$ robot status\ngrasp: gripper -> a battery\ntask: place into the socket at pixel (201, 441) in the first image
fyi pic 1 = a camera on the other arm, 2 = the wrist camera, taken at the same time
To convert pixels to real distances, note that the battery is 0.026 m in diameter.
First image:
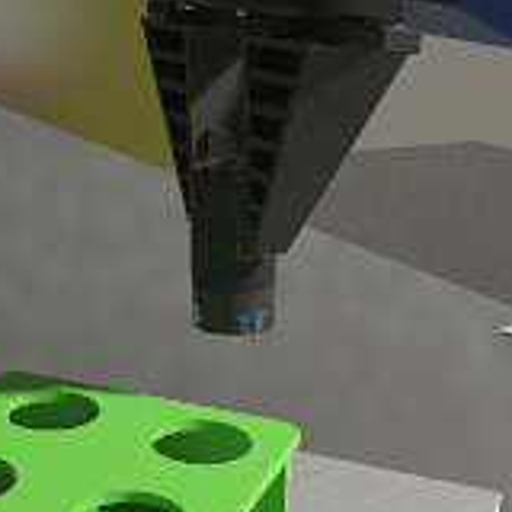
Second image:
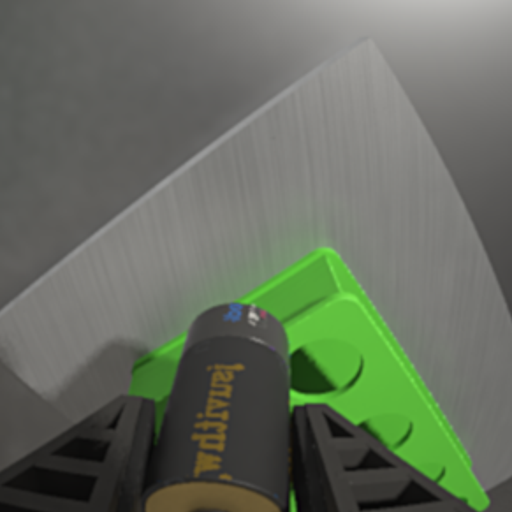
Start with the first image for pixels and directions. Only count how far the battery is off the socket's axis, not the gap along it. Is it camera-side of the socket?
No.
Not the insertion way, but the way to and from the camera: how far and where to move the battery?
39.8 mm closer to the camera
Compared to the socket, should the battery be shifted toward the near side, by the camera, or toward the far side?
Toward the near side, 39.8 mm.
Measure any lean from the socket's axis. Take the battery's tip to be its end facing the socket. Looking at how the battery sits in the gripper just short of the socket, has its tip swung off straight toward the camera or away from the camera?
Its tip has swung 5° toward the camera.
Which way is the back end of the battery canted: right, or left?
It's canted left.
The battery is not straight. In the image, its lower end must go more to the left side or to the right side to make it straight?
left
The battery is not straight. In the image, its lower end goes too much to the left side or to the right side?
right
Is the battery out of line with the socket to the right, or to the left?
right
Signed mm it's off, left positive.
-8.5 mm
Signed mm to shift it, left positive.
8.5 mm
